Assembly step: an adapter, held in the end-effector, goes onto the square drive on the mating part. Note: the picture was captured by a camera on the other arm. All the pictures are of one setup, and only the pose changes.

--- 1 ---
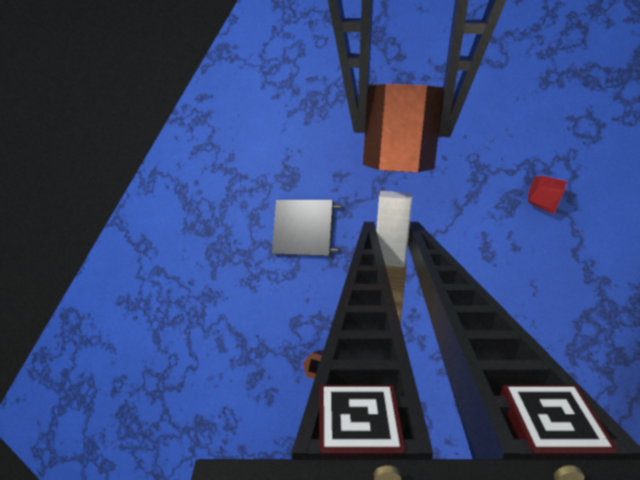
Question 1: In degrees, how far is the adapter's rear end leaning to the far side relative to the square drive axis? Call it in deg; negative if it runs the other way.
0.0
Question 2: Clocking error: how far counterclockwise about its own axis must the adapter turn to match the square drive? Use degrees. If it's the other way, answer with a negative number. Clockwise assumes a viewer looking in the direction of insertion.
0.0
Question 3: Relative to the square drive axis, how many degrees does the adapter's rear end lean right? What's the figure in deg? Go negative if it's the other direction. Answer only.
0.0
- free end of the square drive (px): [395, 194]
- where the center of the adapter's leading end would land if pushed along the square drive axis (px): [395, 194]

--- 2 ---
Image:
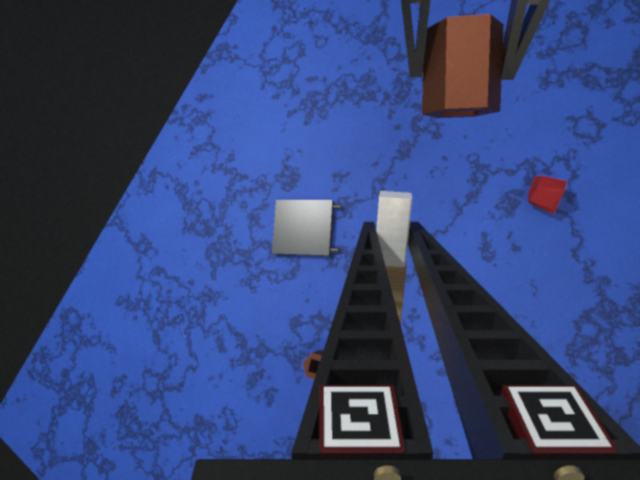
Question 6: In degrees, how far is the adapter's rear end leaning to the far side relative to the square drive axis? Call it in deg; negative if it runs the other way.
8.0
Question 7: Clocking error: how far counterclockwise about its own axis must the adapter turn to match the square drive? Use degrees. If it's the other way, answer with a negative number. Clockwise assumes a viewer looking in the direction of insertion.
0.0
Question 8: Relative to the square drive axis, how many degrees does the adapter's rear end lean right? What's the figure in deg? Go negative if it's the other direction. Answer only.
-5.3
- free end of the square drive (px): [395, 194]
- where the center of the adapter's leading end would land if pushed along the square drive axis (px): [449, 198]
